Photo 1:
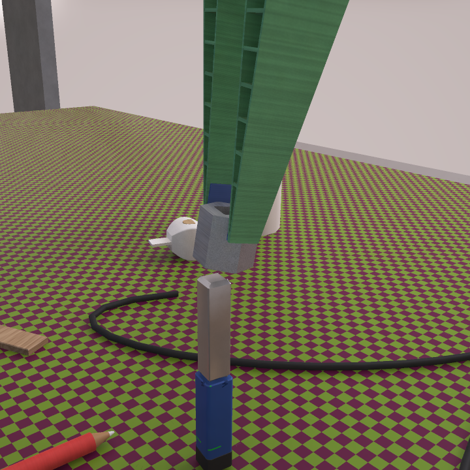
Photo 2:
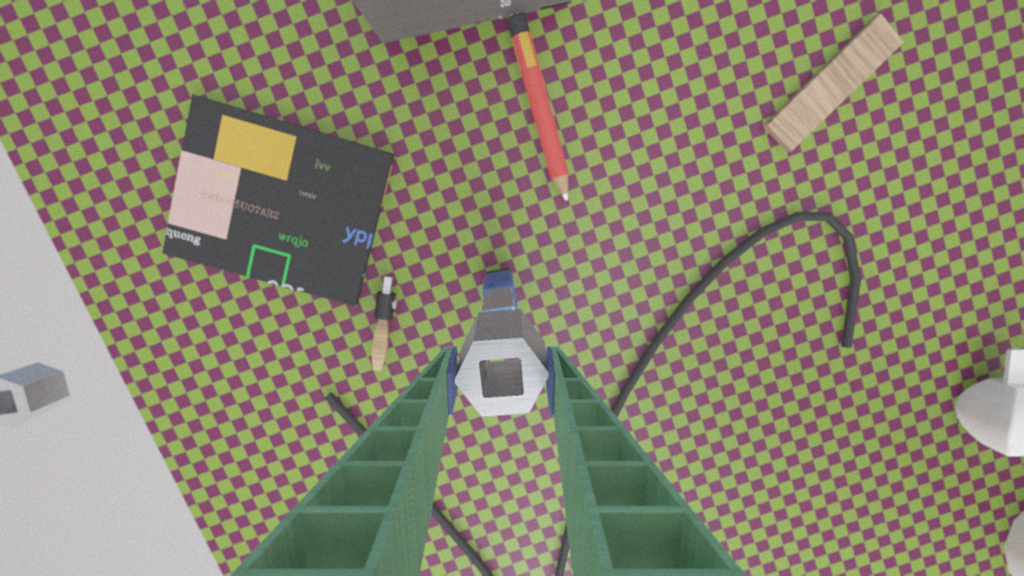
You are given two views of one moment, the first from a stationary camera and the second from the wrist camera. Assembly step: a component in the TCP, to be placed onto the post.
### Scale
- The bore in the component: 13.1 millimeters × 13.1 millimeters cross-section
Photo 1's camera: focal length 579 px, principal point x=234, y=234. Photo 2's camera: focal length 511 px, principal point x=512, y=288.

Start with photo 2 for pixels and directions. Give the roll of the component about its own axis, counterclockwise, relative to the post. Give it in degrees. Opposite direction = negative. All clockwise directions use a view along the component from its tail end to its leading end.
-4

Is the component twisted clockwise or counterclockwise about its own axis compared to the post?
clockwise

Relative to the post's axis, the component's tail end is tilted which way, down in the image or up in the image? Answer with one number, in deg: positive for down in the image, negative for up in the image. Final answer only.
9

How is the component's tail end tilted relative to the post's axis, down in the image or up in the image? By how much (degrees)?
down, 9 degrees

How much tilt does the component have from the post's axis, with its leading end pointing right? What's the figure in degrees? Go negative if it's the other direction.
1

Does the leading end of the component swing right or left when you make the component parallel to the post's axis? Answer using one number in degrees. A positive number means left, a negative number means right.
1

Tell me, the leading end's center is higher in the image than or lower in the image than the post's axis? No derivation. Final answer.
lower

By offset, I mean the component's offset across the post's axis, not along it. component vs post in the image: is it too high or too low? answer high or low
low

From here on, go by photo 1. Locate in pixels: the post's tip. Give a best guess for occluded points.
x=213, y=277

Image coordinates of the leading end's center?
x=222, y=262

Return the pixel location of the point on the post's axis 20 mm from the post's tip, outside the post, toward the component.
x=213, y=239

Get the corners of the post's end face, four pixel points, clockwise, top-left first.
x=199, y=276, x=218, y=271, x=228, y=279, x=209, y=283

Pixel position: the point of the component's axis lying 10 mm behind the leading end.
x=225, y=242

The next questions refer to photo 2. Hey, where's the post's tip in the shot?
x=500, y=326

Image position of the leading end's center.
x=503, y=343

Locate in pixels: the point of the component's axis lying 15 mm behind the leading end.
x=502, y=362

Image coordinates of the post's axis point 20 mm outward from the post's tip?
x=500, y=339

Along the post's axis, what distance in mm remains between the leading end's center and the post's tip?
7.2 mm

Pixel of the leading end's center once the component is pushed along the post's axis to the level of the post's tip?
x=502, y=338

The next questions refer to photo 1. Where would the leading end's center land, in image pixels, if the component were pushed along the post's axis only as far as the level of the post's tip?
x=222, y=275

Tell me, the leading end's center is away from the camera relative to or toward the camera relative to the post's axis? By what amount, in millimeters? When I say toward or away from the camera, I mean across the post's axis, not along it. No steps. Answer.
away, 2.6 mm

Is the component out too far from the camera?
Yes
